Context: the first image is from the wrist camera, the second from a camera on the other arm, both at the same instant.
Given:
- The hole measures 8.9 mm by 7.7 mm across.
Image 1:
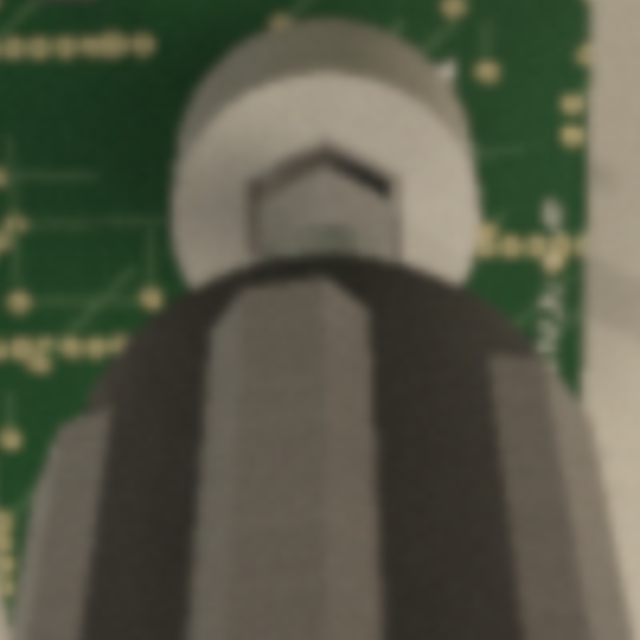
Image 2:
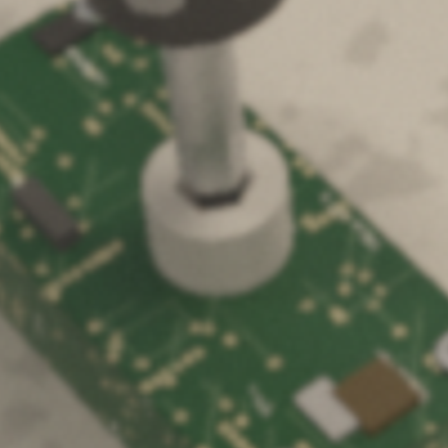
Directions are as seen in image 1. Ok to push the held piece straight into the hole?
Yes. It's lined up and straight, so guide it straight in.
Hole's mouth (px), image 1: (325, 219)
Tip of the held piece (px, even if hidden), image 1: (325, 233)
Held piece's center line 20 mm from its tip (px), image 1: (326, 364)
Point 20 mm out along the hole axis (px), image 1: (327, 347)
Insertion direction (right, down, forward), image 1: [-0.04, -0.54, 0.84]
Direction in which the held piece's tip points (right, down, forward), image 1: [-0.04, -0.54, 0.84]
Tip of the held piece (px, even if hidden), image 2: (213, 170)
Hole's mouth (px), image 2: (214, 181)
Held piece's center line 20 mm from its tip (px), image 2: (200, 62)
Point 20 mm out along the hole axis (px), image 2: (201, 74)
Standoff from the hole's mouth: 2.3 mm
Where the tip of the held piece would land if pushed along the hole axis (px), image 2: (214, 182)
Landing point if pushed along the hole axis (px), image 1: (325, 220)
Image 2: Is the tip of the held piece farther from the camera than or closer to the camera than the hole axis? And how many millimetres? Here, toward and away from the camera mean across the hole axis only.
0.1 mm closer
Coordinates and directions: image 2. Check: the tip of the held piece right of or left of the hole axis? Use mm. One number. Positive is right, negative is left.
0.0
